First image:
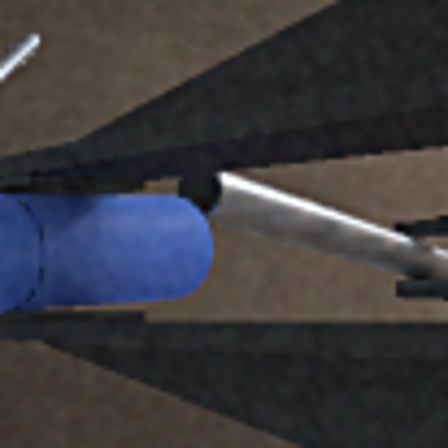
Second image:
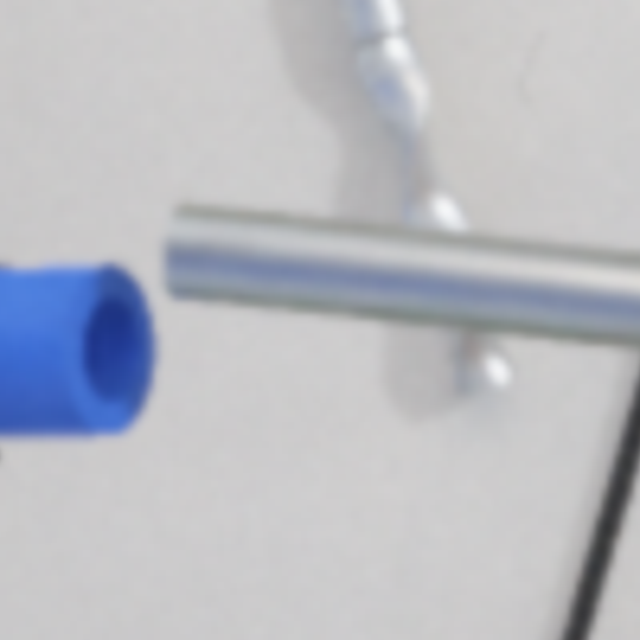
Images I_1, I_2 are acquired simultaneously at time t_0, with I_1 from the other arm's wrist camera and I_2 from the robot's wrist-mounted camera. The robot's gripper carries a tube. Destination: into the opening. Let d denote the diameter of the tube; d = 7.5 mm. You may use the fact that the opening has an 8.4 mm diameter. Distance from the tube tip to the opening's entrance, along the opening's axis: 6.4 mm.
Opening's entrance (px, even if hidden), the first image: (170, 247)
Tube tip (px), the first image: (198, 191)
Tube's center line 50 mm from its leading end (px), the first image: (322, 229)
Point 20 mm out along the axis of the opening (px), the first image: (257, 245)
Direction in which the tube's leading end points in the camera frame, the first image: [-0.51, -0.05, -0.86]
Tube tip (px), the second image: (179, 250)
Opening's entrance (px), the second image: (111, 349)
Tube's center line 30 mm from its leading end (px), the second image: (535, 289)
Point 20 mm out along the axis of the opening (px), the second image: (320, 344)
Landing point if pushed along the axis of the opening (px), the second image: (115, 254)
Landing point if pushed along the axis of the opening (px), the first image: (169, 190)
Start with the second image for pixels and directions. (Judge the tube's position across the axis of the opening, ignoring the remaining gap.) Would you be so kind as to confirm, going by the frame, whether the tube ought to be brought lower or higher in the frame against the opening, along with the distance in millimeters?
Lower, 7 mm
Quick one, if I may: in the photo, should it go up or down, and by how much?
Down, 7 mm
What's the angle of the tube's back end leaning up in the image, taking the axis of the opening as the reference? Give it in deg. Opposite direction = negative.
-7
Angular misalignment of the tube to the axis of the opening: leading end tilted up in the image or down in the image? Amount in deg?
Up, 7°
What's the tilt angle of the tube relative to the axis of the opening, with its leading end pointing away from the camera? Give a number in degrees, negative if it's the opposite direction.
-12
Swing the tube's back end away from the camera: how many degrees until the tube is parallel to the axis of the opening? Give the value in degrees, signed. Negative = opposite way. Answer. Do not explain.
-12
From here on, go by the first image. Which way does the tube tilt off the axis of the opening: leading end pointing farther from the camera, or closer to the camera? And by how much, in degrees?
Closer, 12°
